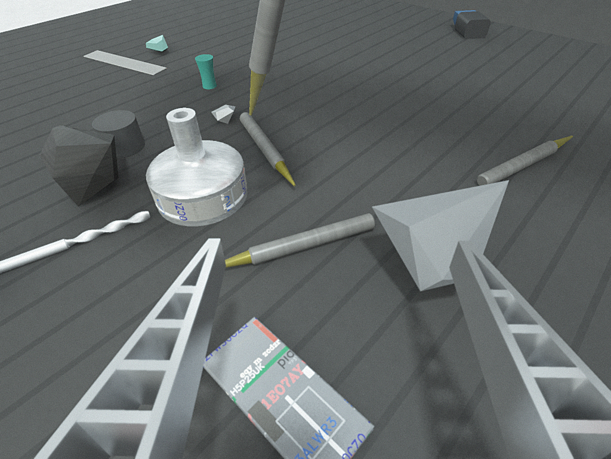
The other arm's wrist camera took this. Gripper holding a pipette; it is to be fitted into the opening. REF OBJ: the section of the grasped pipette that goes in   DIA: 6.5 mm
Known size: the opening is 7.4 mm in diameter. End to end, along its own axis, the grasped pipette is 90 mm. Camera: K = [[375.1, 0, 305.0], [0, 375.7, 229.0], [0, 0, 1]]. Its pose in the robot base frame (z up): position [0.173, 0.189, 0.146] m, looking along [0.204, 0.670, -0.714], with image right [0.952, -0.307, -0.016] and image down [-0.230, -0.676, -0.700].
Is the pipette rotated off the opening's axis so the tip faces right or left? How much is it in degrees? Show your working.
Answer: Tip at [250, 114]
30 mm back along its center line: [262, 53]
If it were straight, that would be at [241, 46]
The difference has a component of 18.0 px right
At about 2.48 px/mm, that's 18.0 / 2.48 = 7.3 mm
Its top leans asin(7.3 / 30) = 14° that way, so its tip points left
Final answer: 14° left
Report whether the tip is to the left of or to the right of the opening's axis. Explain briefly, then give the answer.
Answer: Tip at [250, 114], opening at [180, 114]
Gap along the axis ≈ 7.4 mm
Pushed straight in, it lands at [252, 128]
Its miss has a component of 67.4 px right
Scale that way ≈ 2.08 px/mm
Offset = 67.4 / 2.08 = 32.4 mm
Final answer: Right
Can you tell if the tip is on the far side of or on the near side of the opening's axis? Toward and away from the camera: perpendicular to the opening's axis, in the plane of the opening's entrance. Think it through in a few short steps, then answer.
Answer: Tip at [250, 114], opening at [180, 114]
Gap along the axis ≈ 7.4 mm
Pushed straight in, it lands at [252, 128]
Its miss has a component of 24.3 px to the near side
Scale that way ≈ 1.03 px/mm
Offset = 24.3 / 1.03 = 23.6 mm
Final answer: Near side
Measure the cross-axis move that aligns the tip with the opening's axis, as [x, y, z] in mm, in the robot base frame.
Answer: [-31.3, 25.1, 0.0]
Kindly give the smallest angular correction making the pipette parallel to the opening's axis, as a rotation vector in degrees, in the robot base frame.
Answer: [-12, -14, 0]
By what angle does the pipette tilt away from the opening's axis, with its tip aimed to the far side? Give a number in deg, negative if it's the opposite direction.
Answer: 11
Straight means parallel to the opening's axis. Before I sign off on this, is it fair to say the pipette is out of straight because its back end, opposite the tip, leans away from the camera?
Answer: No
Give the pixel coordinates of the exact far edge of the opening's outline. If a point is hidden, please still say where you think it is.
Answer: [180, 111]
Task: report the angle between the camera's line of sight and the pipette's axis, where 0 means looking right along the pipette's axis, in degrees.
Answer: 53
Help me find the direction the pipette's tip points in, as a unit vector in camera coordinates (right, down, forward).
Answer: [-0.27, 0.58, 0.77]
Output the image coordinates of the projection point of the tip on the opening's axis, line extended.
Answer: [177, 101]
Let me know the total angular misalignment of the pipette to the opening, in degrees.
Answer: 18
